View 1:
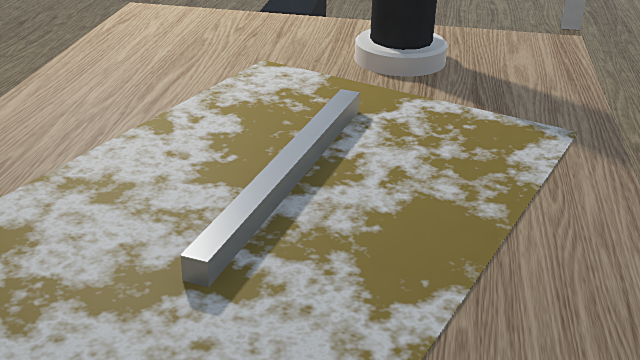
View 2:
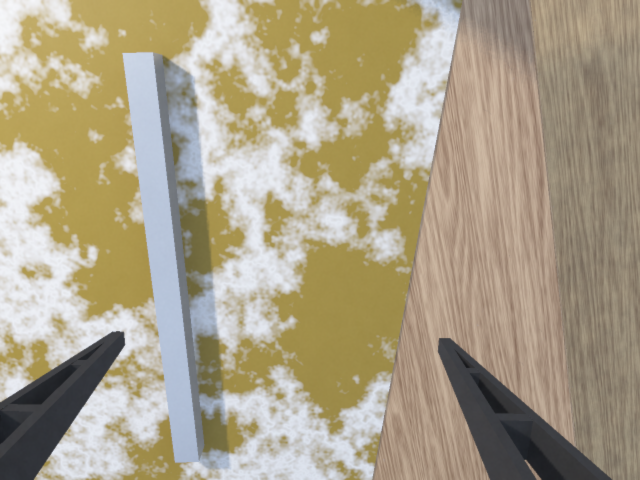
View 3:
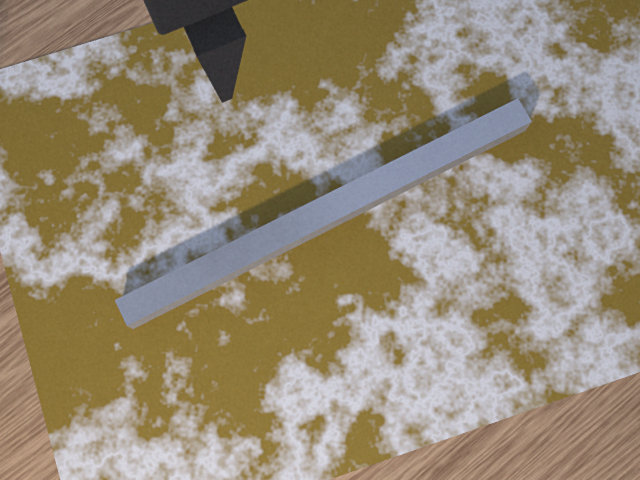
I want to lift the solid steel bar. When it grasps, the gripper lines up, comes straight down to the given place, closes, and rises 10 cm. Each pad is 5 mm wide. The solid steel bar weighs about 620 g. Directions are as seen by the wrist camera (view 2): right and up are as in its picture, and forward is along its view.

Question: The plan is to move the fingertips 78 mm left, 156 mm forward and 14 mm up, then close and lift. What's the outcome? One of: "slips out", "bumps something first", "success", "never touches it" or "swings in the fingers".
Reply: success

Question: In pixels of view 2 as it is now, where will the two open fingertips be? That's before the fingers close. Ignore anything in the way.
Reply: [97, 268] and [258, 272]

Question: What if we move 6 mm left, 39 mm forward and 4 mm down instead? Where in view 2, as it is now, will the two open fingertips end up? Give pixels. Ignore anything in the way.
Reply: [147, 328] and [400, 333]

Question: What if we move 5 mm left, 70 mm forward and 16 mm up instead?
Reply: [173, 274] and [392, 279]

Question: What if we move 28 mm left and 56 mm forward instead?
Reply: [111, 313] and [345, 318]

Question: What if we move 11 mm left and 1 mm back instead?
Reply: [91, 338] and [406, 344]

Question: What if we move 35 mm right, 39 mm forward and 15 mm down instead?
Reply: [250, 355] and [503, 360]

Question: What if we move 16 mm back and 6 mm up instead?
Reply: [104, 327] and [450, 334]

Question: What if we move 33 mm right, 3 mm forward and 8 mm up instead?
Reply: [227, 311] and [533, 317]

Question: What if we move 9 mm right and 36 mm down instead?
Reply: [153, 449] and [467, 455]
